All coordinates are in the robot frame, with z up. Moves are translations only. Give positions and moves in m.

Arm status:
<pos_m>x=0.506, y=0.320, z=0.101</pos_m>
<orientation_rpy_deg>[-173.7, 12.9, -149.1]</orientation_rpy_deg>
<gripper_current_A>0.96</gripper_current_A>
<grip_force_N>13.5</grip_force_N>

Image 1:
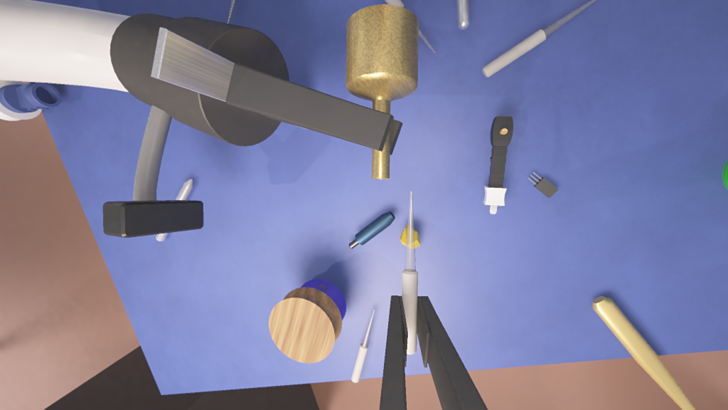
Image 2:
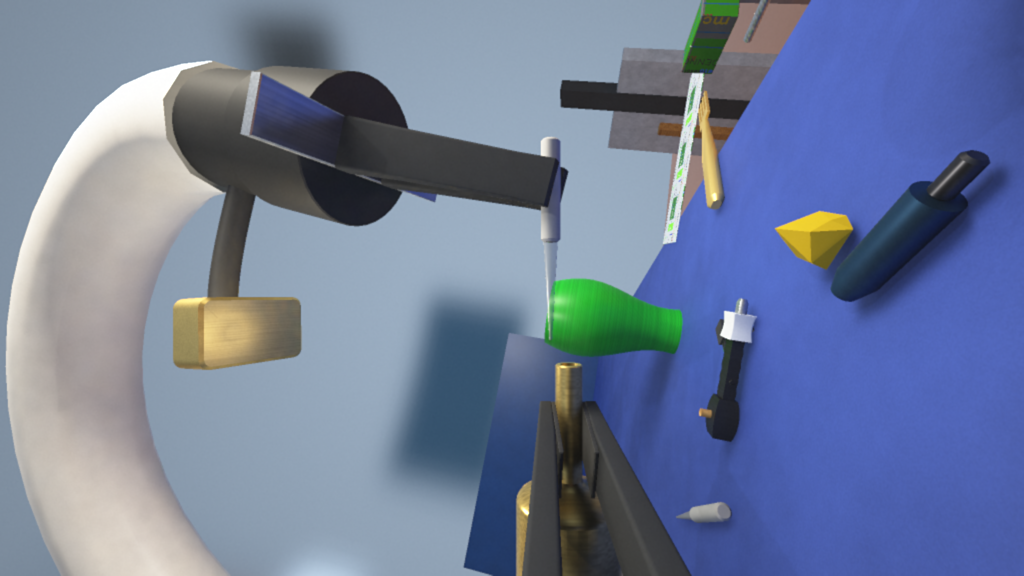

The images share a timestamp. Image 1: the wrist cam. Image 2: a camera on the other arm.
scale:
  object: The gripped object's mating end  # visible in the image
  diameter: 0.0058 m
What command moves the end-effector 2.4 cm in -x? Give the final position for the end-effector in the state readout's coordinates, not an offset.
x=0.482, y=0.320, z=0.101
